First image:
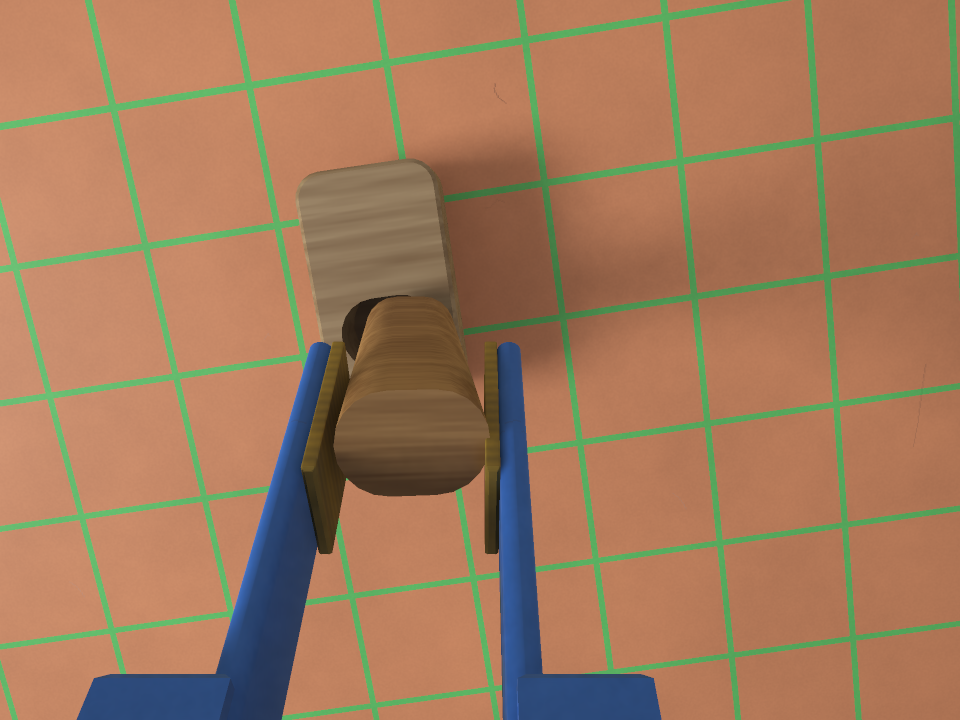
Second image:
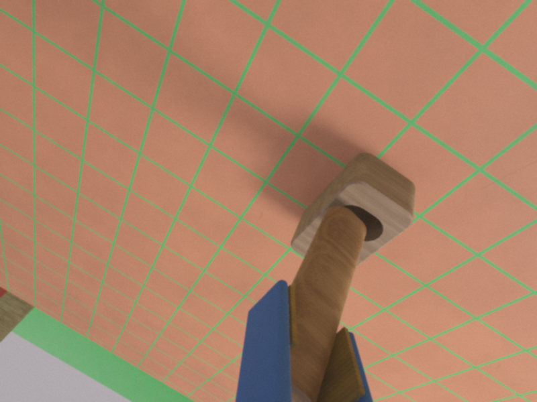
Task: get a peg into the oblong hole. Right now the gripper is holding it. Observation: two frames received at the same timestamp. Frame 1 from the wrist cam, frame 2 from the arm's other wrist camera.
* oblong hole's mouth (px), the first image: (389, 332)
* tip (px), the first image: (410, 327)
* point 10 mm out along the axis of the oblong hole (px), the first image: (385, 338)
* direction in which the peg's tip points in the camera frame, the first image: [-0.09, -0.23, 0.97]
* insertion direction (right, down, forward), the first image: [0.00, -0.18, 0.98]
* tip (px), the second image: (344, 224)
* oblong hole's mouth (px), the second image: (357, 223)
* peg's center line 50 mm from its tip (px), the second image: (316, 299)
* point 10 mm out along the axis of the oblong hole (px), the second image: (354, 237)
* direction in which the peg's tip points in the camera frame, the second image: [0.38, -0.52, 0.77]
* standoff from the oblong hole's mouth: 4.4 mm
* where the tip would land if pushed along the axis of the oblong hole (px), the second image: (346, 218)
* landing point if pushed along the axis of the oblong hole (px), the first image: (411, 325)

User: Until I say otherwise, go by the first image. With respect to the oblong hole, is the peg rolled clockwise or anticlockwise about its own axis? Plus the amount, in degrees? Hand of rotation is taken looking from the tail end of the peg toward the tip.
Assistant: clockwise, 8 degrees

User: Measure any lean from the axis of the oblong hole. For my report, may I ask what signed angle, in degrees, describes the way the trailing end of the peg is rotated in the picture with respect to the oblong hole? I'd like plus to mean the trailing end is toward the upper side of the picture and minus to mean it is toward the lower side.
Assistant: -3°

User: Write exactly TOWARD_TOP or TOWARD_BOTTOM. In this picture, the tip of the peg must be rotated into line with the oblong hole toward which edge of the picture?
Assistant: TOWARD_BOTTOM

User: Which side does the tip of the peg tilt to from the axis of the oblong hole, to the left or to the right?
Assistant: left

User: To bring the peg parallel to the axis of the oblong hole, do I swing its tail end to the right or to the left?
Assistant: left

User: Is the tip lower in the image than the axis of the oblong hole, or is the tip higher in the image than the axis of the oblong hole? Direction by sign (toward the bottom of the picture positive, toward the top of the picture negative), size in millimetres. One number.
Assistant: -2.0

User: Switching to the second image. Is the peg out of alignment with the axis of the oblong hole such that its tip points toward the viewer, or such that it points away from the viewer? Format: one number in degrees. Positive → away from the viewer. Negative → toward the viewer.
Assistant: 5

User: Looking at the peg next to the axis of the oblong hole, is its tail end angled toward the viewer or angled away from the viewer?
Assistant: toward
